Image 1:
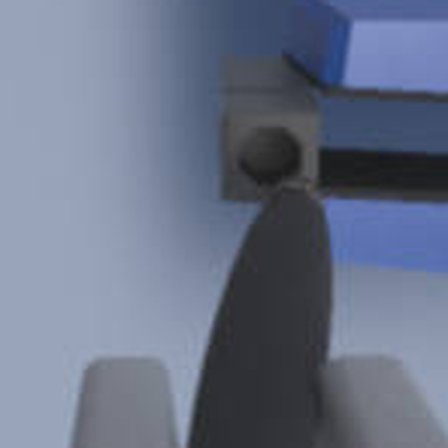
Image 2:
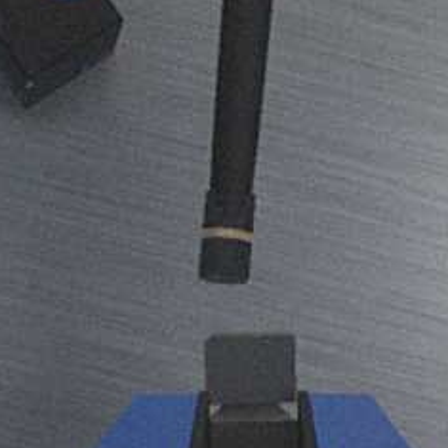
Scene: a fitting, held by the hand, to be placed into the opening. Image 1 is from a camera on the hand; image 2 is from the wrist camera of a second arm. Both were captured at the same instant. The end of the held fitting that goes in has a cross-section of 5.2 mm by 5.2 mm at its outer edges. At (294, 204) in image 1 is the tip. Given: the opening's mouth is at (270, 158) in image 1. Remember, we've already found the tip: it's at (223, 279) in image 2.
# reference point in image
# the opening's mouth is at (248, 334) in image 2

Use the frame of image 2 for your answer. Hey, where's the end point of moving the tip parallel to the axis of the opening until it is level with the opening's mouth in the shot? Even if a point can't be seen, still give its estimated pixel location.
(223, 333)
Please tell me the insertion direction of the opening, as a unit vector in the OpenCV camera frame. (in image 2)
[0.02, 0.98, -0.22]
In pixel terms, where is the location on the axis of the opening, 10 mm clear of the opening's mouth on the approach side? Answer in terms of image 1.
(274, 190)
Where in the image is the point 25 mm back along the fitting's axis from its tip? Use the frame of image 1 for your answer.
(283, 265)
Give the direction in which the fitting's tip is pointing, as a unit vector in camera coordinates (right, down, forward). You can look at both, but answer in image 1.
[0.17, -0.27, 0.95]
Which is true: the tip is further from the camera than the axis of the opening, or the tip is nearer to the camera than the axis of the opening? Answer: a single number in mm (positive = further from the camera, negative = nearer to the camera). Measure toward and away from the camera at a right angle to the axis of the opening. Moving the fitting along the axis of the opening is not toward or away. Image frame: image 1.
3.0
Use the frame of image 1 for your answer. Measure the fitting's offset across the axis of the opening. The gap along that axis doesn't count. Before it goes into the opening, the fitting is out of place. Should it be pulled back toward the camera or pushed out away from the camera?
Pulled back
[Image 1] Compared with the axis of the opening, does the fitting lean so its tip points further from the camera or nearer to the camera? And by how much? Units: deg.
7° further
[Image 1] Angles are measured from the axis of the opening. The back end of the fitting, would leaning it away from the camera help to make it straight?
Yes
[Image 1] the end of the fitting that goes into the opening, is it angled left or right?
right
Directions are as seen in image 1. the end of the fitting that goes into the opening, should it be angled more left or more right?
left
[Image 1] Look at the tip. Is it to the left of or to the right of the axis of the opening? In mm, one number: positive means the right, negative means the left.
1.5
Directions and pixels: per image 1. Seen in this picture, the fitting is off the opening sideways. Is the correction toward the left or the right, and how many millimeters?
Toward the left, 1.5 mm
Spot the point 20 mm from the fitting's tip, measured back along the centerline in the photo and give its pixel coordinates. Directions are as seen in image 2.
(239, 94)
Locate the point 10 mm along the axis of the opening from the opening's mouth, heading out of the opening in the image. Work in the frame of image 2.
(246, 237)
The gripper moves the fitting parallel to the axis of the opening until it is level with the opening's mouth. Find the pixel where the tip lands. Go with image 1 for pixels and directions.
(291, 187)
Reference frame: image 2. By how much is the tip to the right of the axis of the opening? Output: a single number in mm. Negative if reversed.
-2.5
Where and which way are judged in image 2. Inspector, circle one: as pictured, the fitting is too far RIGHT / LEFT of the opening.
Left
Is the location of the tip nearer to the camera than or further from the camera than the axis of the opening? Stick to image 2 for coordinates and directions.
Nearer
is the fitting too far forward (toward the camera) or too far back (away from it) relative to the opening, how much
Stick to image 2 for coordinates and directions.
too far forward, 2.2 mm
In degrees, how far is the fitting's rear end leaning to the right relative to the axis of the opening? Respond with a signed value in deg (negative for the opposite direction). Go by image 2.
6
